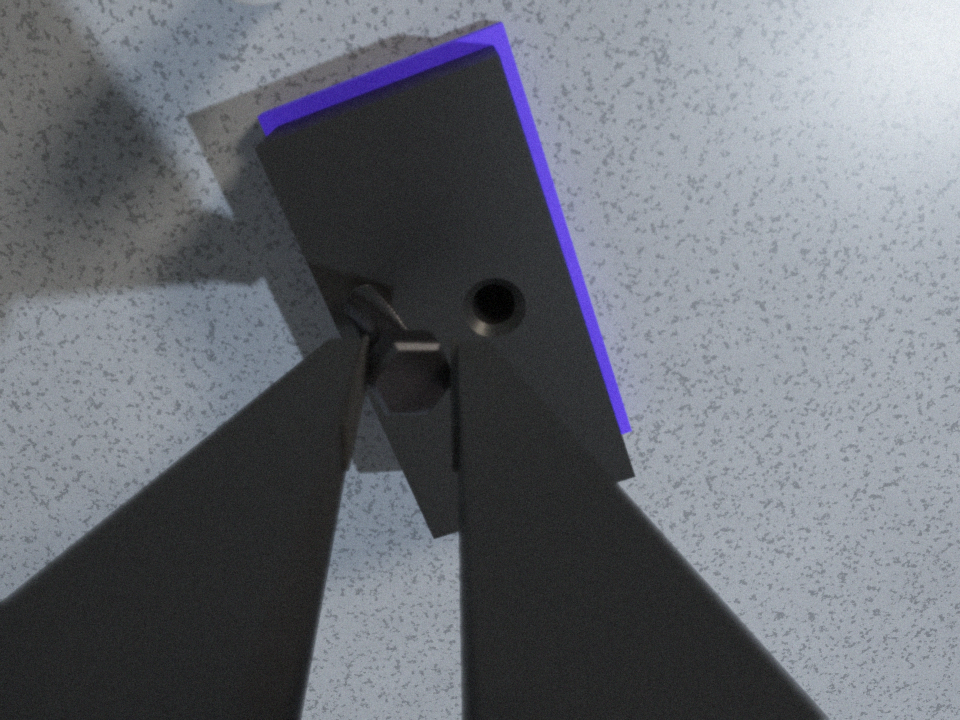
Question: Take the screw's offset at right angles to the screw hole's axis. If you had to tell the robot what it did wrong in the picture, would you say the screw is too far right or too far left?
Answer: I'd say it's too far left.
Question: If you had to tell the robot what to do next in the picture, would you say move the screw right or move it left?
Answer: I'd say move it right.
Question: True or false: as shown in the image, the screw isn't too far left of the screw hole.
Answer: False
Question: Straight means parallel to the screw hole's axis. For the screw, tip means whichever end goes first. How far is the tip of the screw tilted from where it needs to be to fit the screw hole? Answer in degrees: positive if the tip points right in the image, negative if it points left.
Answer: -18°
